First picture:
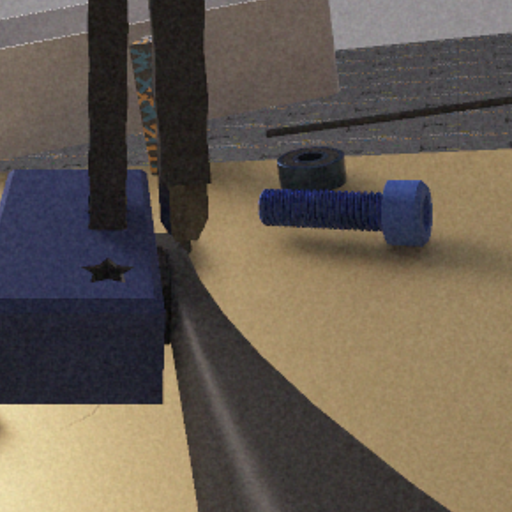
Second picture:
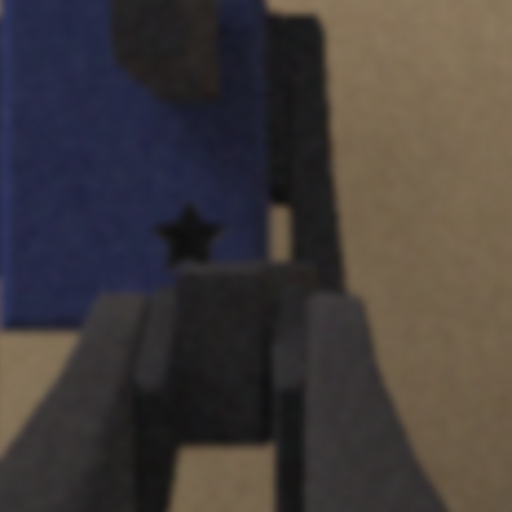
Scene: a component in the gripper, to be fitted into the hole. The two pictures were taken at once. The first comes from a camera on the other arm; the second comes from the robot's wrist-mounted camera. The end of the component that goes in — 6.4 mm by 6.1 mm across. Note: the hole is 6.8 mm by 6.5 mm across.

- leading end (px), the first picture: (185,235)
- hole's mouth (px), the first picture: (107,271)
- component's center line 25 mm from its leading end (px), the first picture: (176,50)
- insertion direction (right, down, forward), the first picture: [0.00, 0.96, 0.30]
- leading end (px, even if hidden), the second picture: (293,325)
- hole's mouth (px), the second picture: (189,239)
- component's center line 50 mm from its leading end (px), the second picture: (232,352)
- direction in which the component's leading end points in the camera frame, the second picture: [0.07, 0.14, 0.99]
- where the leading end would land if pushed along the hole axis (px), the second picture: (294,321)
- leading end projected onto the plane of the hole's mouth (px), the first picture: (183,300)
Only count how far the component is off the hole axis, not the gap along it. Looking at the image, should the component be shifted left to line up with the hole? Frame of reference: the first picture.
Yes
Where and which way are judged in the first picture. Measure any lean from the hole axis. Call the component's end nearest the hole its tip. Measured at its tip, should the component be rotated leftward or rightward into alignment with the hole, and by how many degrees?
Leftward, 4°
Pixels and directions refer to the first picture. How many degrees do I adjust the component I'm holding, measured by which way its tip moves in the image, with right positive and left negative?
-4°
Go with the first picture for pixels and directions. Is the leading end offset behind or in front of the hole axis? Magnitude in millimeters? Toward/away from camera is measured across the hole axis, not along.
in front, 8 mm
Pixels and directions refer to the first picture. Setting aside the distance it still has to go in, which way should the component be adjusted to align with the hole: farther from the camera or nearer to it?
Farther
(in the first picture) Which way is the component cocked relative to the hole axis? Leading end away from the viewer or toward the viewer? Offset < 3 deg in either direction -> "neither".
neither
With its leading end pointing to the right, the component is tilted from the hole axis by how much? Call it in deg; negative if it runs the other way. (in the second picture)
4
